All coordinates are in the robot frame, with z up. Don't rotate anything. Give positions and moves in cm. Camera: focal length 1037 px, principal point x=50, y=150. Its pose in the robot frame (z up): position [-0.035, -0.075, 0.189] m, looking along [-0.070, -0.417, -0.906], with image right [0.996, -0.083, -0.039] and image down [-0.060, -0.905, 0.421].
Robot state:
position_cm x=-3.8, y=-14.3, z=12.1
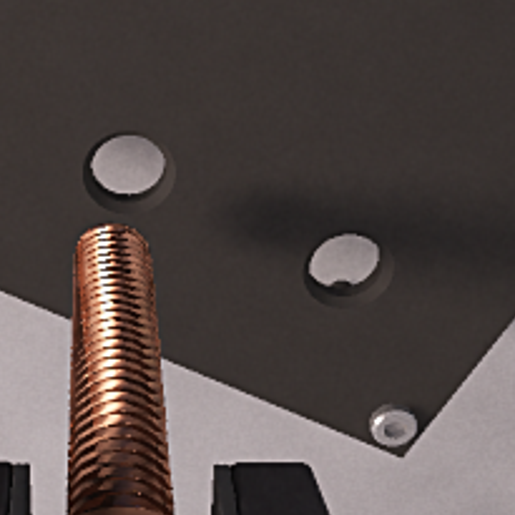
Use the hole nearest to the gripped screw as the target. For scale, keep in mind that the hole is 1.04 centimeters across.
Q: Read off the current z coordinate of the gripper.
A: 12.1 cm

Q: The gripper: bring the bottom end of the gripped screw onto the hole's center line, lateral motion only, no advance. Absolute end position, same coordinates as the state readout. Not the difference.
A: x=-3.5, y=-13.8, z=12.1
